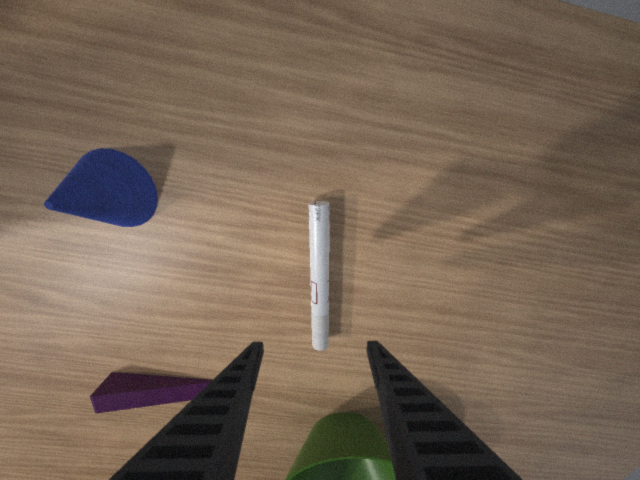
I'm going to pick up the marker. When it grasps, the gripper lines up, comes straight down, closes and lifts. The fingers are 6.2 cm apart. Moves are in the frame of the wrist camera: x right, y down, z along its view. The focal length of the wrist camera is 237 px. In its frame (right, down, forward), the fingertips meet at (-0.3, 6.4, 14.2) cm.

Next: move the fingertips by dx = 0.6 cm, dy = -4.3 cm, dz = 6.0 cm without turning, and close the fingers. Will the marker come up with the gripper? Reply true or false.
true
